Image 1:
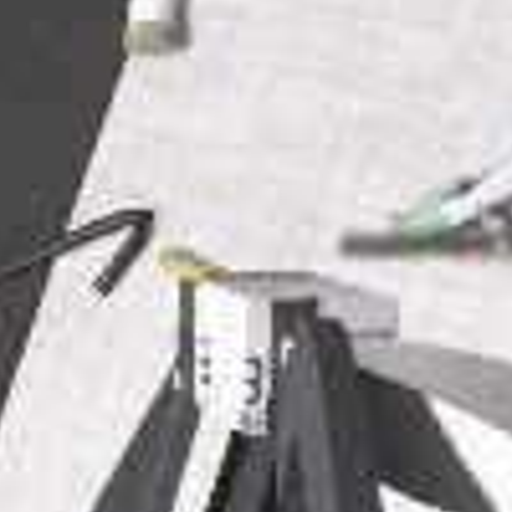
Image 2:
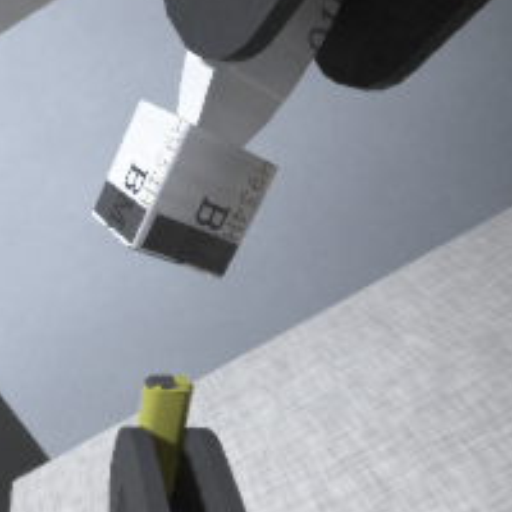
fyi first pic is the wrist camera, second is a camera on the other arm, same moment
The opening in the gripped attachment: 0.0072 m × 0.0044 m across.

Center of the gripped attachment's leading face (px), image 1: [246, 331]
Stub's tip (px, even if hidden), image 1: [267, 321]
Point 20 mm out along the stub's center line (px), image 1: [295, 340]
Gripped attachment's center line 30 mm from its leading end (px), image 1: [420, 409]
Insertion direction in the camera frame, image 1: [-0.02, -0.20, 0.98]
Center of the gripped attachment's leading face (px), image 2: [156, 245]
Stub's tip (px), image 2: [169, 380]
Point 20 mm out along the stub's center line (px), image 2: [191, 233]
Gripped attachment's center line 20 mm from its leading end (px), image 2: [228, 92]
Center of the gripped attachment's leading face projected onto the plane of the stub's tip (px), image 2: [139, 381]
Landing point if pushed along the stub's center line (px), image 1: [227, 315]
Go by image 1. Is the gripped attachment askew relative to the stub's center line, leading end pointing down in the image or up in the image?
Up
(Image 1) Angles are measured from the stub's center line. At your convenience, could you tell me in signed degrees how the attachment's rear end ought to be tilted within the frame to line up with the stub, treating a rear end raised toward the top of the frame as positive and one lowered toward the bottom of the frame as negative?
+5°
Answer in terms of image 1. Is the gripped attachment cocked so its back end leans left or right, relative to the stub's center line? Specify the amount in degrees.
Right, 18°
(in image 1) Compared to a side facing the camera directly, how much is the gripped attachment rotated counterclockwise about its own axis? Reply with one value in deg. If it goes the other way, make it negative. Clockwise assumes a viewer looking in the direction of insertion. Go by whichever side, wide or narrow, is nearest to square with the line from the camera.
23
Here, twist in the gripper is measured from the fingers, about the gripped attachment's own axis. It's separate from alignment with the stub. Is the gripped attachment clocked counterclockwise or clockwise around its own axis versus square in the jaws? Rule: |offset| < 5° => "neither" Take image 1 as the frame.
neither
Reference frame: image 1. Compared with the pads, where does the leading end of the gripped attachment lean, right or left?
Left
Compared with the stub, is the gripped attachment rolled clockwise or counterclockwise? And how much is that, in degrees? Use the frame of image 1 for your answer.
Counterclockwise, 15°
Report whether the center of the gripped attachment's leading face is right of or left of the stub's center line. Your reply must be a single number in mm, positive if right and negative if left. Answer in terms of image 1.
-4
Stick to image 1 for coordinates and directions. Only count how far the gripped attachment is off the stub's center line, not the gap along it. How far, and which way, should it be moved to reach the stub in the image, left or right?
4 mm right
